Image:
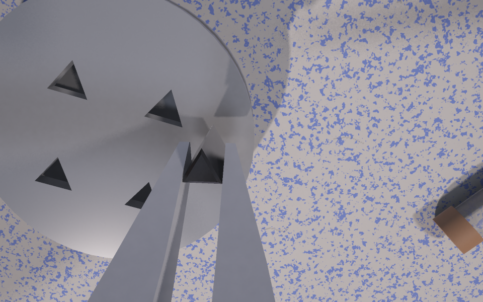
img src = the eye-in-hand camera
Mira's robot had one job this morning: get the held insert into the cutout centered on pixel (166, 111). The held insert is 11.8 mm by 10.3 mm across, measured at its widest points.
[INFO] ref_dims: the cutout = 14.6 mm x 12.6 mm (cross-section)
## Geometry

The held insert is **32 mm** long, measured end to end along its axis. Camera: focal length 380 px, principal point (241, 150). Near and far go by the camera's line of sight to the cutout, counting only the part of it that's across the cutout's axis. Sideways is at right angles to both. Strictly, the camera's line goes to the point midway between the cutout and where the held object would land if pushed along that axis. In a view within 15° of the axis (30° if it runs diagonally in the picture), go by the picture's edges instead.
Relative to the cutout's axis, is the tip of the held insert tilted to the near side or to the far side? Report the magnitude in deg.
far side, 2 degrees

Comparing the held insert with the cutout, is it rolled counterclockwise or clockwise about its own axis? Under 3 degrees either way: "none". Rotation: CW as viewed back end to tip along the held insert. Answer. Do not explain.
counterclockwise

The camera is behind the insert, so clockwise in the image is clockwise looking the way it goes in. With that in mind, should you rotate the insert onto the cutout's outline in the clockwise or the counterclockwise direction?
Rotate it in the clockwise direction.

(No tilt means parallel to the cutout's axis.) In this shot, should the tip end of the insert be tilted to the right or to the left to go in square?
It should be tilted to the left.

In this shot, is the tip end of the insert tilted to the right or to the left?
It's tilted to the right.

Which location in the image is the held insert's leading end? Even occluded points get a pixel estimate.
(213, 142)

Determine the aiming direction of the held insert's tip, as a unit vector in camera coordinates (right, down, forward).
[0.03, -0.29, 0.96]

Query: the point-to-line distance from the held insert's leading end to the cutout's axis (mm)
20.0 mm
